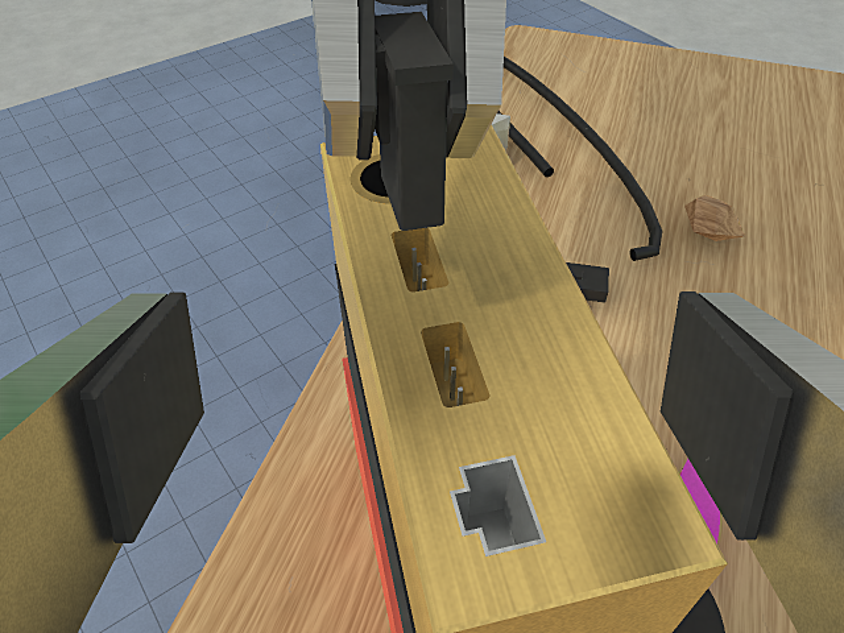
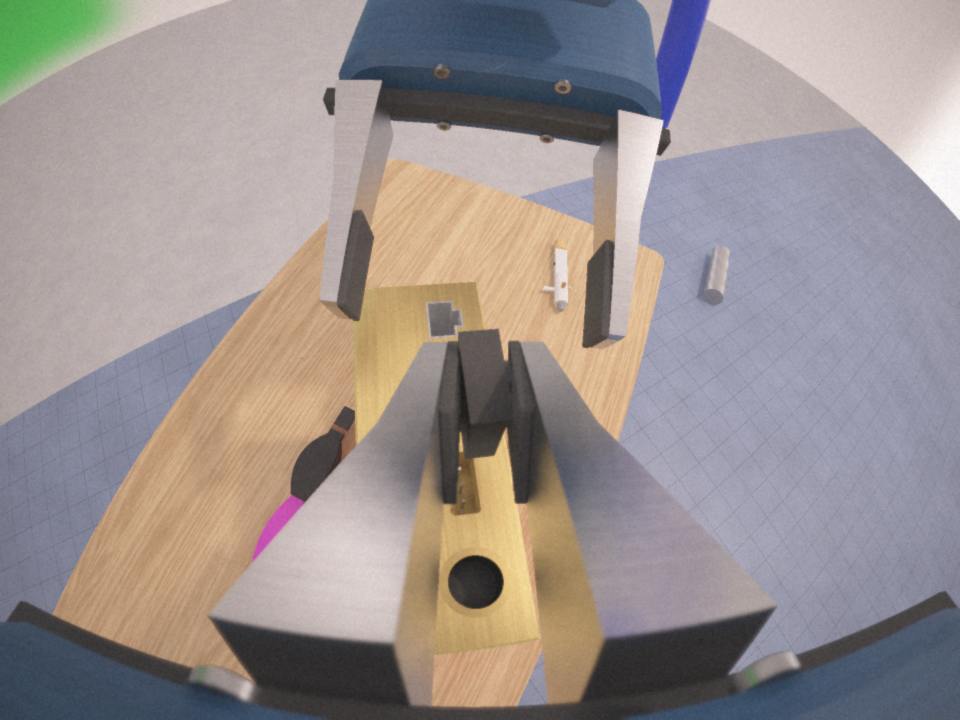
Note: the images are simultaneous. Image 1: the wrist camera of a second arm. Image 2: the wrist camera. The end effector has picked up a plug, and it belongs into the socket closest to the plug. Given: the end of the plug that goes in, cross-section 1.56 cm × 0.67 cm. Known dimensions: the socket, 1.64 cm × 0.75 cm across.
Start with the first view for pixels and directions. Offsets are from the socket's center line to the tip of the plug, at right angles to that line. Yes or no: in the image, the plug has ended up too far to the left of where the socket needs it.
Yes

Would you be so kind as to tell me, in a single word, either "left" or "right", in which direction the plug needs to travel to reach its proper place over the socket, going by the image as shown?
right

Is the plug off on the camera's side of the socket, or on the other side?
the camera's side

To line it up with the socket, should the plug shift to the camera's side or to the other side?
the other side

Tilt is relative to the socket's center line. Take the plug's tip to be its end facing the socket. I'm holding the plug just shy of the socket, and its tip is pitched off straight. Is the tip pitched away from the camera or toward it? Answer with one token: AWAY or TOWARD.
TOWARD

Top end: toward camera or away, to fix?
toward

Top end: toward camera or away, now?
away

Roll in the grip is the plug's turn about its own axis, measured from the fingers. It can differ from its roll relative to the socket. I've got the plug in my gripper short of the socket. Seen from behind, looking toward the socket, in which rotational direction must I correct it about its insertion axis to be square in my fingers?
Clockwise

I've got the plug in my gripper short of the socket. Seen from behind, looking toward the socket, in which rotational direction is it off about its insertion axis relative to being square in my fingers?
Counter-clockwise

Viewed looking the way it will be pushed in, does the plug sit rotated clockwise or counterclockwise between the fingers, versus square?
counterclockwise
